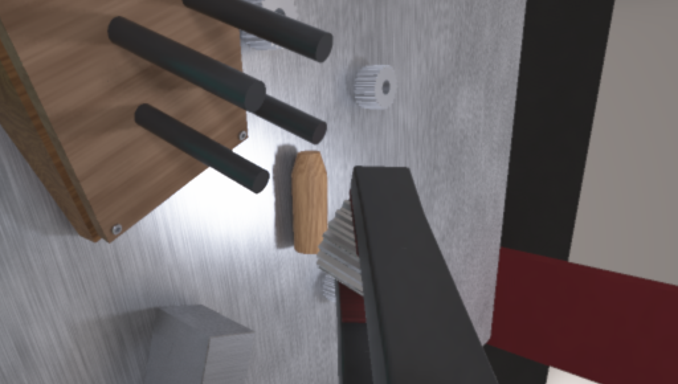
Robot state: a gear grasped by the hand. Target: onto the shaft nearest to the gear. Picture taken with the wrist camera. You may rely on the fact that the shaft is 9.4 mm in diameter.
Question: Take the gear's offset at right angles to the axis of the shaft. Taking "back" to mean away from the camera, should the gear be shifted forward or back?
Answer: forward
